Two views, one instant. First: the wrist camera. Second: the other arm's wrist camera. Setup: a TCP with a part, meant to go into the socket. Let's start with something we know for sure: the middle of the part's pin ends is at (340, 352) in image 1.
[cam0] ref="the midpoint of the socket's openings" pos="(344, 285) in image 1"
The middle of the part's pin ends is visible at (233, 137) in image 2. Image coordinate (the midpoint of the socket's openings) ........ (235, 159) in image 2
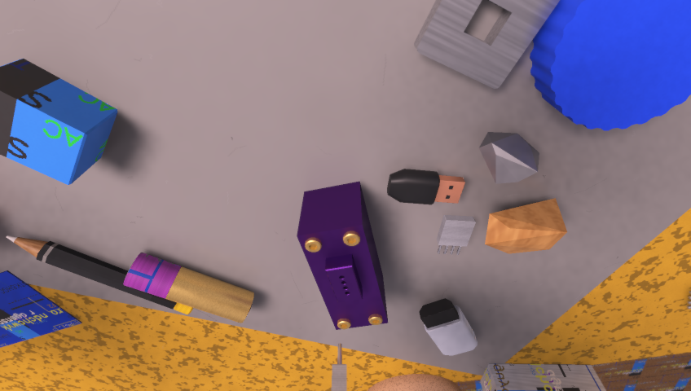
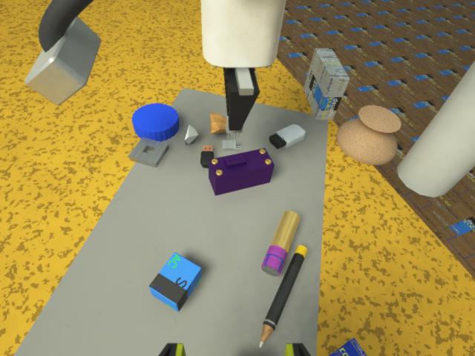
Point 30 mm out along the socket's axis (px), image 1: (344, 352)
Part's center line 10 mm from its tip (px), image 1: (339, 382)
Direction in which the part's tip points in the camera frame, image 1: [0.00, -0.61, 0.79]
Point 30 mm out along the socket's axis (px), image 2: (237, 138)
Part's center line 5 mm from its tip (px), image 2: (233, 133)
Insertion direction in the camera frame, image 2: [-0.08, 0.62, 0.78]
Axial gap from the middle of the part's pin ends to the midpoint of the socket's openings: 32.6 mm
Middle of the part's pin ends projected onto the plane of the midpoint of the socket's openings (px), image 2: (231, 160)
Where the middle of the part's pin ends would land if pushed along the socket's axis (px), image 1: (341, 278)
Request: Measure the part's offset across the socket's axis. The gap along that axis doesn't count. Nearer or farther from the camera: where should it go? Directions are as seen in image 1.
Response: farther
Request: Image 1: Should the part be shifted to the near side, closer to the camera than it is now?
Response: No
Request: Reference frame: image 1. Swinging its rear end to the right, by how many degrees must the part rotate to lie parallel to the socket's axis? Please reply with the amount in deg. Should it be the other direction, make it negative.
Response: 0
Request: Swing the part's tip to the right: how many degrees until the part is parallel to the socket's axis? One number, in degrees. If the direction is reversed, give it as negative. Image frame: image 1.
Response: 0
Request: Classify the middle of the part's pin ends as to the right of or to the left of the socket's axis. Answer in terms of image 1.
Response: Left
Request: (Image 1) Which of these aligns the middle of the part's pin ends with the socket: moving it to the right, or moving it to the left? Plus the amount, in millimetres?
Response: Right, 1.5 mm
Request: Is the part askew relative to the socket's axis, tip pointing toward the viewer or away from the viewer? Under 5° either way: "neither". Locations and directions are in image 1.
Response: neither
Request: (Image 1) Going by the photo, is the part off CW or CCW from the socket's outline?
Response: It's off 13° CW.
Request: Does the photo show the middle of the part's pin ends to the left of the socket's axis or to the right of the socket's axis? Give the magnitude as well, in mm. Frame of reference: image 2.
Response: Left, 4.2 mm
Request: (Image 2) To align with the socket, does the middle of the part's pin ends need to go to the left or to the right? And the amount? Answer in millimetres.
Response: Right, 4.2 mm
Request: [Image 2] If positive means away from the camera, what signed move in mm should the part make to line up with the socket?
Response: +2.2 mm
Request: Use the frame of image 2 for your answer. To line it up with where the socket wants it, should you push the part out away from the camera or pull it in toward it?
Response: Push out
